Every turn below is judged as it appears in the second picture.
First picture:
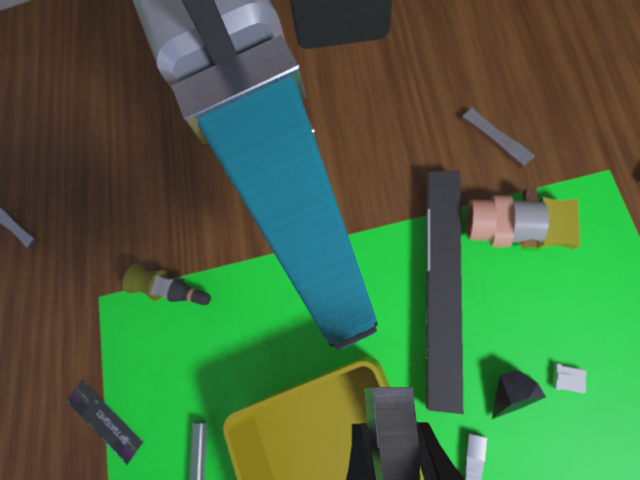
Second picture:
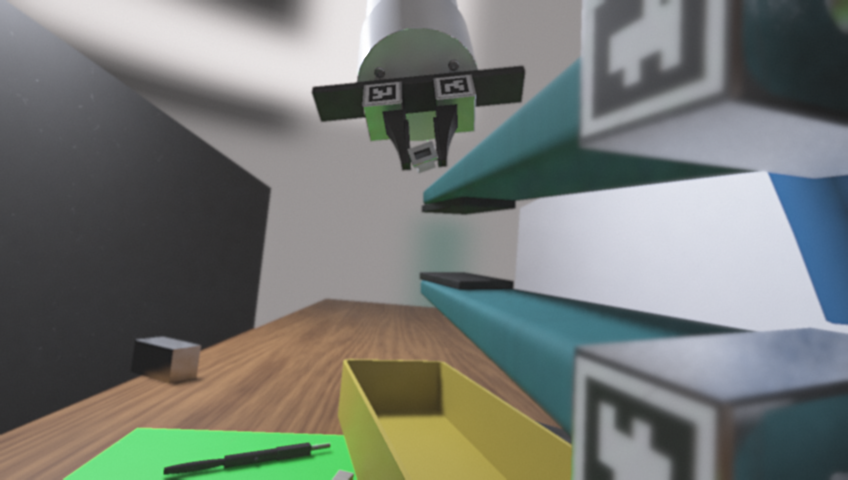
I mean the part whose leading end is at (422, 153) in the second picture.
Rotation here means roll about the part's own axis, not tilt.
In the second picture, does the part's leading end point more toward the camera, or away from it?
Toward
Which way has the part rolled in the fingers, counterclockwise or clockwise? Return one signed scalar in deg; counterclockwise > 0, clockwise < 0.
+14
